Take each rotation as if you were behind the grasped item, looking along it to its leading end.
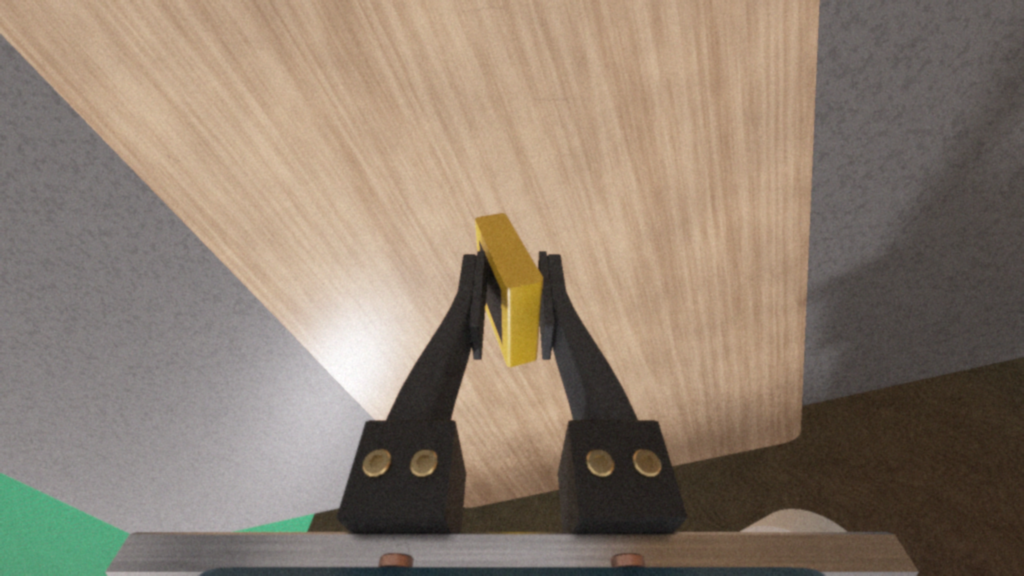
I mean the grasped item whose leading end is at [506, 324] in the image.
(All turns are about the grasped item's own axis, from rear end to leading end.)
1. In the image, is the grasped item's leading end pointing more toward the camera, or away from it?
away
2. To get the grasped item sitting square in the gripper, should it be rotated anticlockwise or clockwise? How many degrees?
18 degrees clockwise
